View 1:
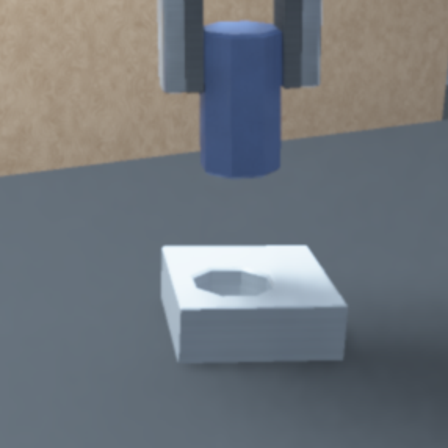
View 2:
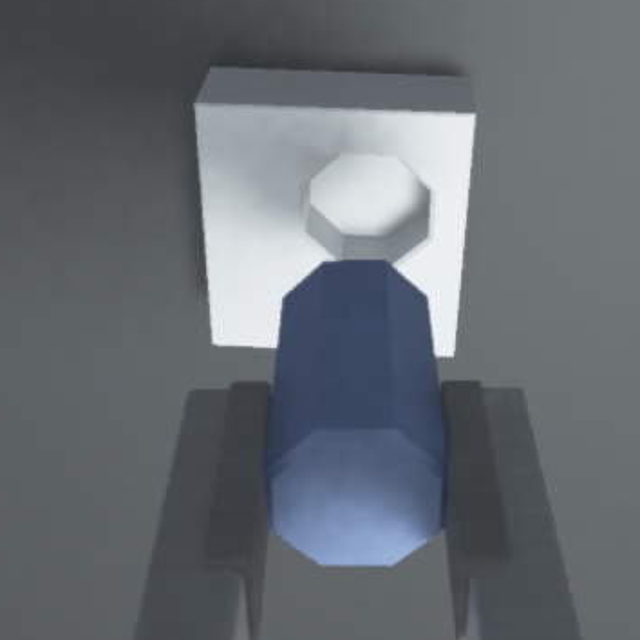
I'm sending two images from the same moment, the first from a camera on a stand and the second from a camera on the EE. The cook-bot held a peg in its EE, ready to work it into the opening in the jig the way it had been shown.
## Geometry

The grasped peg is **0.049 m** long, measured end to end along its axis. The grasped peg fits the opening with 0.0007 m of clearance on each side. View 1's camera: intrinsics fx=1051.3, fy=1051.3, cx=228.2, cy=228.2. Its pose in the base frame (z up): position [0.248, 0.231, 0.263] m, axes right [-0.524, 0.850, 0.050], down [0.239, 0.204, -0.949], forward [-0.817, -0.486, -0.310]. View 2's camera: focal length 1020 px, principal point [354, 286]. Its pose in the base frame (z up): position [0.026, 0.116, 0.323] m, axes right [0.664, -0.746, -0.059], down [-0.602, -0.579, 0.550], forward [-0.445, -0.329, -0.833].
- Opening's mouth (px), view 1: [232, 280]
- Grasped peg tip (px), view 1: [240, 168]
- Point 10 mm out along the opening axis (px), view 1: [234, 255]
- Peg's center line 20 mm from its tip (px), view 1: [240, 112]
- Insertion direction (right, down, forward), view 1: [-0.05, 0.95, 0.31]
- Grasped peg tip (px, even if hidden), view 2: [355, 318]
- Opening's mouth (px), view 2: [366, 214]
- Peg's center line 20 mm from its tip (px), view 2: [355, 383]
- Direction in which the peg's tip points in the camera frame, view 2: [0.00, -0.52, 0.85]
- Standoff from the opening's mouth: 43.3 mm
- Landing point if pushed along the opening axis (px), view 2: [366, 206]
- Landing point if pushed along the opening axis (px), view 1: [233, 282]
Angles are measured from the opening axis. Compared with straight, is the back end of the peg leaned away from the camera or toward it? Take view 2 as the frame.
Toward the camera
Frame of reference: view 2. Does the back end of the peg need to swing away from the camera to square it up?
Yes
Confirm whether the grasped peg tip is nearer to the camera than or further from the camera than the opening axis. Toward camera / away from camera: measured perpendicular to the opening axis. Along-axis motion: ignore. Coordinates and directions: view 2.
Nearer
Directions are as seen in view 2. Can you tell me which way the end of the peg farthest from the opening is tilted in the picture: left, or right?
Right
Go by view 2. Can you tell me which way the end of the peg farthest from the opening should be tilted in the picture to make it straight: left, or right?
Left
